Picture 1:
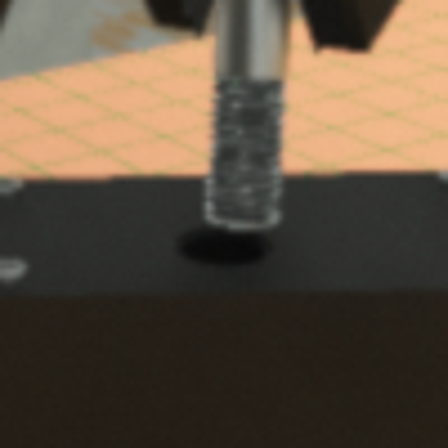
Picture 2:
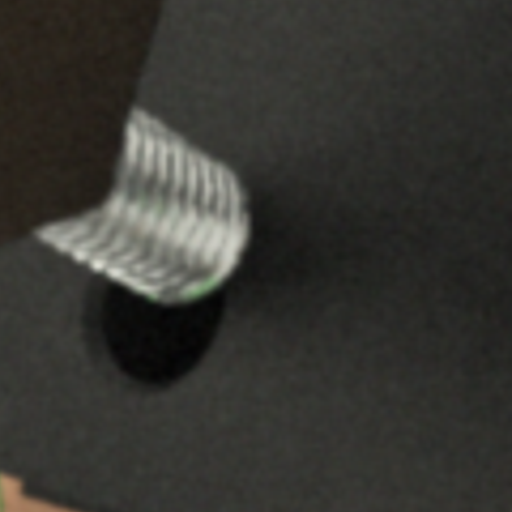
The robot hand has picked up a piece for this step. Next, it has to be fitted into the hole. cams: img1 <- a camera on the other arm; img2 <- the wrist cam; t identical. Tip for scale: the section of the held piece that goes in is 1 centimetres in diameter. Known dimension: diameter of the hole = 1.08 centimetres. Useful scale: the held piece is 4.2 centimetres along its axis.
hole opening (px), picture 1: [222, 245]
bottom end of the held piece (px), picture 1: [241, 219]
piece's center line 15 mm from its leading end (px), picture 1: [248, 109]
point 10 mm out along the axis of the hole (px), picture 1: [224, 173]
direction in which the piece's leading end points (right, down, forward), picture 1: [-0.01, 0.97, 0.24]
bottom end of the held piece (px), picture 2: [191, 233]
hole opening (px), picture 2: [153, 301]
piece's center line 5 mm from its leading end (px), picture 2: [146, 207]
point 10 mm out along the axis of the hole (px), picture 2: [51, 266]
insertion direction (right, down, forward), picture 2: [0.65, 0.22, 0.73]
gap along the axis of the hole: 2 mm
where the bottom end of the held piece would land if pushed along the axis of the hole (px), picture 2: [206, 238]
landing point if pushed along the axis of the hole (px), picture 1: [241, 230]
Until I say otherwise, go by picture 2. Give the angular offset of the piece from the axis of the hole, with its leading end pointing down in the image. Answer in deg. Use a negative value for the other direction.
6
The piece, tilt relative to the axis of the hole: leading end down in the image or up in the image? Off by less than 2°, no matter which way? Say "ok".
down
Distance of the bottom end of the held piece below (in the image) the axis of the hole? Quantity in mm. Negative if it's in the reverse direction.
-5
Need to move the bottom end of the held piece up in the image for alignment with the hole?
no
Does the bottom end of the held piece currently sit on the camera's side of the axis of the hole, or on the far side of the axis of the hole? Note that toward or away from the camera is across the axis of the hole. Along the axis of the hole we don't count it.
camera's side
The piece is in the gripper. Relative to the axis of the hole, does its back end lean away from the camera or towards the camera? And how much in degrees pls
2° towards
